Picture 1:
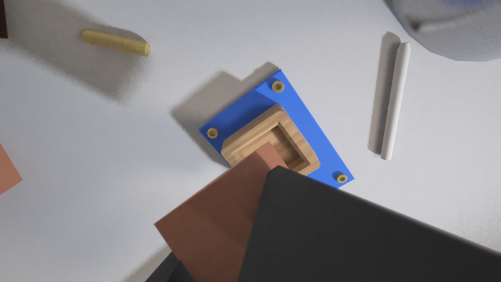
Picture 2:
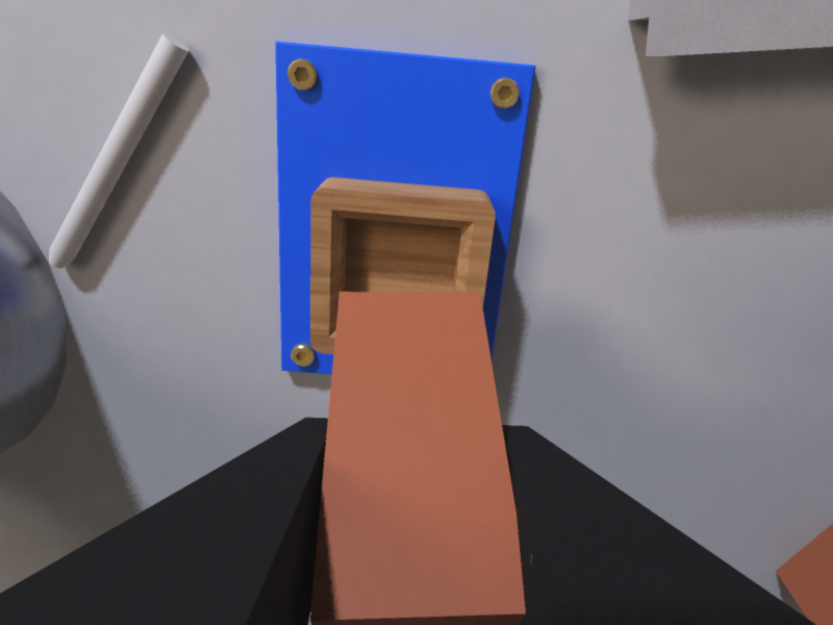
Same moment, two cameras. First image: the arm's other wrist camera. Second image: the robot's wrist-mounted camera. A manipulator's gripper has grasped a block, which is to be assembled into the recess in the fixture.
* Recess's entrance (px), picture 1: (271, 158)
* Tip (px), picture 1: (263, 178)
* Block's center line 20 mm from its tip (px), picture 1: (249, 196)
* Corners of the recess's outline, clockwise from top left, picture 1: (236, 154), (277, 126), (305, 163), (265, 188)
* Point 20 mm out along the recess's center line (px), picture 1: (274, 181)
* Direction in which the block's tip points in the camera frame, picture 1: [0.29, -0.17, 0.94]
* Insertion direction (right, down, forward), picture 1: [0.01, -0.41, 0.91]
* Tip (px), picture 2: (408, 339)
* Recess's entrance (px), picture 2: (398, 282)
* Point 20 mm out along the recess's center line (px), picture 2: (392, 323)
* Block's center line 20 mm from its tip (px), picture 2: (411, 435)
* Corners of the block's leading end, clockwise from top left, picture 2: (339, 291), (479, 292), (466, 379), (346, 380)
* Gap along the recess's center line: 19.0 mm
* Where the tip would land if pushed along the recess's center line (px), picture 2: (411, 298)
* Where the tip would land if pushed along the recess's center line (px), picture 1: (261, 157)
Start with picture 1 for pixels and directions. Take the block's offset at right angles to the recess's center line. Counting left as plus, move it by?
-4.3 mm
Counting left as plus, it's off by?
4.3 mm
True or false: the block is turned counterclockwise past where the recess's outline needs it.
True
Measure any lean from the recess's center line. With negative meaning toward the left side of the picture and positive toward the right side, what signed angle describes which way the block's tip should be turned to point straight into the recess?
-14°
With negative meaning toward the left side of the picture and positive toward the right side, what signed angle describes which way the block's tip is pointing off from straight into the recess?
+14°
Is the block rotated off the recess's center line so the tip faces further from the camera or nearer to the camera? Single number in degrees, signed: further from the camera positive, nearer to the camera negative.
16
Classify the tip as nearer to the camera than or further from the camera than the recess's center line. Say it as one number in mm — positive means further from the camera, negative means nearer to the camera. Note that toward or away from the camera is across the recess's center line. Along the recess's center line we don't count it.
-1.4
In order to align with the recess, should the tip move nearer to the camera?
No
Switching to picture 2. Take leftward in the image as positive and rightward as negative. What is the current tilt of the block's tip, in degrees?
6°
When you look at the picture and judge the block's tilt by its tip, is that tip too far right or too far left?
The tip is too far left.
